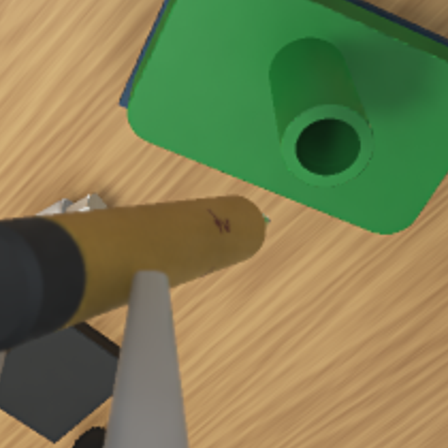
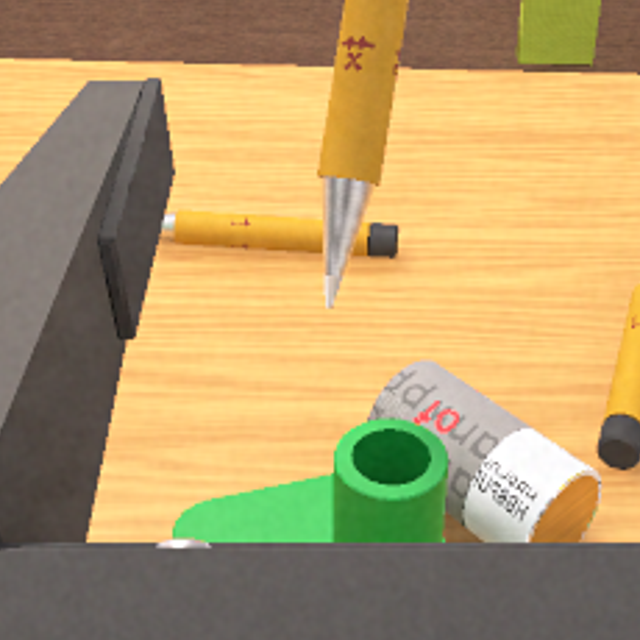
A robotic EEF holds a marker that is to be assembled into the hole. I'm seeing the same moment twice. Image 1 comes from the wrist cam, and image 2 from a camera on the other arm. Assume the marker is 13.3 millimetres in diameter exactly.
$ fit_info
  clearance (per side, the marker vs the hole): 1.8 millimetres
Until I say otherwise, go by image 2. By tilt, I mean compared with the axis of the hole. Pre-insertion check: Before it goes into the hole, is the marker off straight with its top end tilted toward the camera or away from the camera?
Its top end is tilted 34° away from the camera.
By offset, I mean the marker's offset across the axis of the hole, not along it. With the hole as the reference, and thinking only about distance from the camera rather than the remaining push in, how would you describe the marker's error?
Further from the camera than the target
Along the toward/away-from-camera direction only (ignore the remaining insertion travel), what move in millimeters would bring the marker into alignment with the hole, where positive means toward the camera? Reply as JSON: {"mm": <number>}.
{"mm": 11}
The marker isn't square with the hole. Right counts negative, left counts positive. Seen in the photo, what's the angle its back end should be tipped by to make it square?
7°
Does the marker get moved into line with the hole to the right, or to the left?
right
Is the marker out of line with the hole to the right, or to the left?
left
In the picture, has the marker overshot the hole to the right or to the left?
It has overshot to the left.
